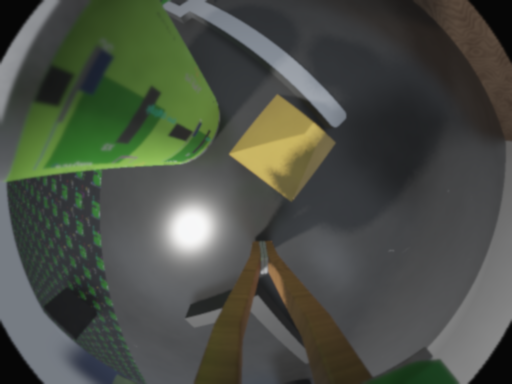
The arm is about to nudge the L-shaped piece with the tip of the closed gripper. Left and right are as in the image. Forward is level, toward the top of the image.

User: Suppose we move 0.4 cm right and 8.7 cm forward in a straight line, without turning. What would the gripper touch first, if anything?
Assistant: The plastic pyramid
